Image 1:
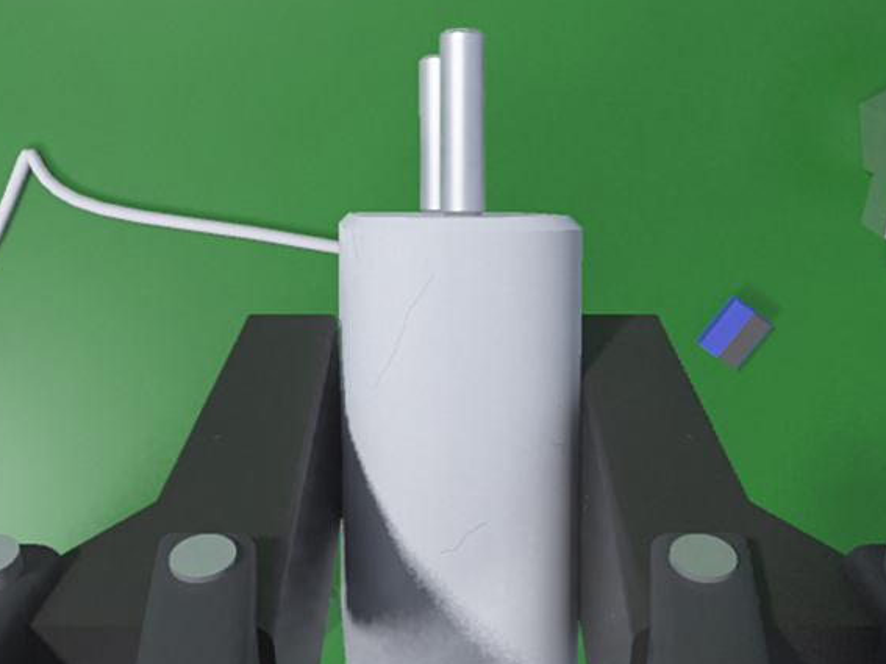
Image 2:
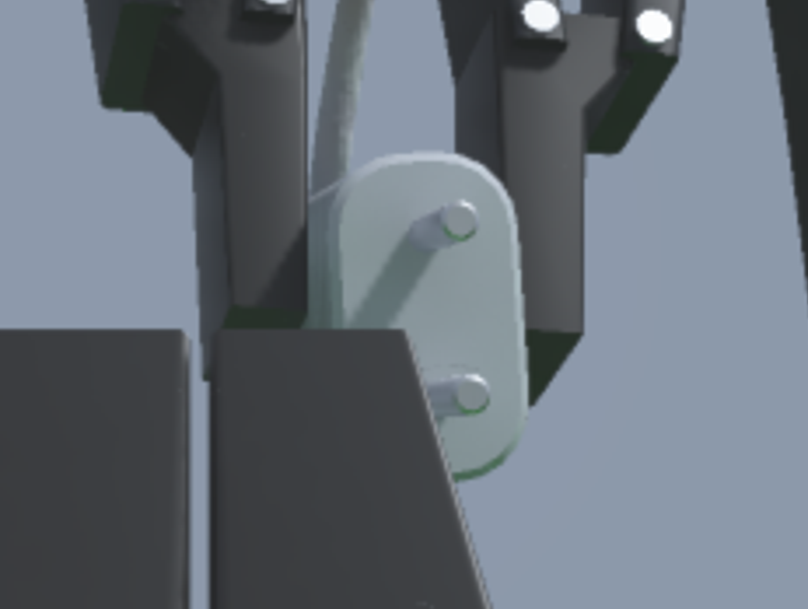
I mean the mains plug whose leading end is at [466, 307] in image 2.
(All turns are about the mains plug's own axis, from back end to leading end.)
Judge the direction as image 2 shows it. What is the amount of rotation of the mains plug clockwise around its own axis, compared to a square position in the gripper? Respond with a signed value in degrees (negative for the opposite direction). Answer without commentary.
-7

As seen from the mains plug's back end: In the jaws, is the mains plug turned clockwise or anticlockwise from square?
Clockwise

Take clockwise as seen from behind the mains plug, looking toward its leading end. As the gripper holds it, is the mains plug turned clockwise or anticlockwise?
Clockwise
